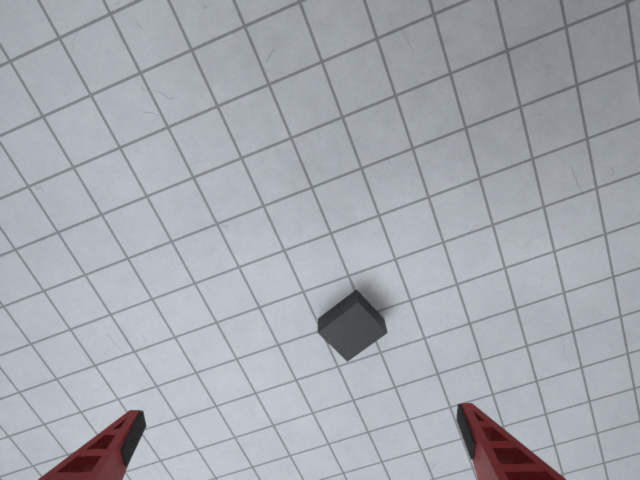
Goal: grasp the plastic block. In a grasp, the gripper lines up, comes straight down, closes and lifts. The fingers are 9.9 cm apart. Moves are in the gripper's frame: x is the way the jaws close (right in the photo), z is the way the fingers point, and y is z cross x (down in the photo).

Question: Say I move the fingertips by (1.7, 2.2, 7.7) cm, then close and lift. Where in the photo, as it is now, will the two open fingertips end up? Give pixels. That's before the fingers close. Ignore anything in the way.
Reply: (242, 339) and (446, 334)

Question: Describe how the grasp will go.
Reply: It slips out as the fingers close.

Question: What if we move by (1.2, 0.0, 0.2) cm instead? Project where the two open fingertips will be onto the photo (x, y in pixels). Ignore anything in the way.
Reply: (183, 413) and (492, 406)

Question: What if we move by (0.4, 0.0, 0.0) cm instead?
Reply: (156, 417) and (468, 411)

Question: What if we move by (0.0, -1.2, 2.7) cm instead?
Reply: (165, 339) and (439, 333)

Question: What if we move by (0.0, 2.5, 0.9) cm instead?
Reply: (165, 455) and (444, 449)

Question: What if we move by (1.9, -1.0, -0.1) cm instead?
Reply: (200, 393) and (524, 386)

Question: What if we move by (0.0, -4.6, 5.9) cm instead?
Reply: (177, 221) and (426, 214)

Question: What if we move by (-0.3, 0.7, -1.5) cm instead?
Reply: (122, 471) and (459, 465)
